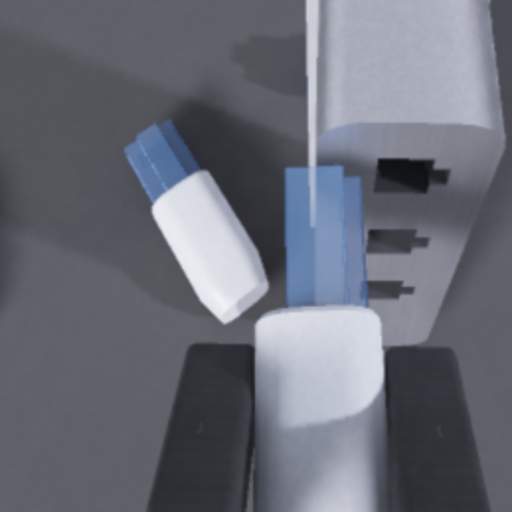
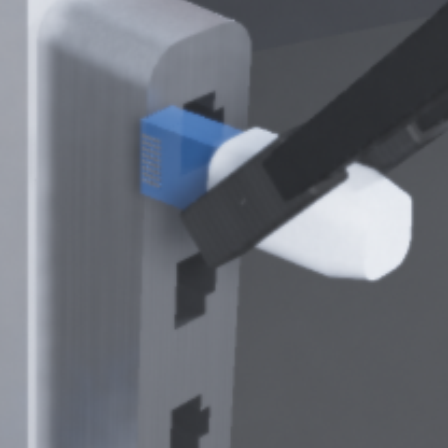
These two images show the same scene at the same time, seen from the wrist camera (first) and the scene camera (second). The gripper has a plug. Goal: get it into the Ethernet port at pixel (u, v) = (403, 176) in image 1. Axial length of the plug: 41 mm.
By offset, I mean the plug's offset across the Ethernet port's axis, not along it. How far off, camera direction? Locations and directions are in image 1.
2.4 mm too close to the camera.
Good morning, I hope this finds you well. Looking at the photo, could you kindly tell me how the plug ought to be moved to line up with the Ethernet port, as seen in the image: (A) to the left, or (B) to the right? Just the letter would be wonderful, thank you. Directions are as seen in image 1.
B
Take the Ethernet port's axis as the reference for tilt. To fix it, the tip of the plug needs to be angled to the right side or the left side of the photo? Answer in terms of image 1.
It needs to be angled to the right side.
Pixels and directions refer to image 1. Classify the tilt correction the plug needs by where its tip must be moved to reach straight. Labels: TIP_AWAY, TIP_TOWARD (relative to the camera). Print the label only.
TIP_TOWARD
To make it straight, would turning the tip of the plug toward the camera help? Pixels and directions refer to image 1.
Yes
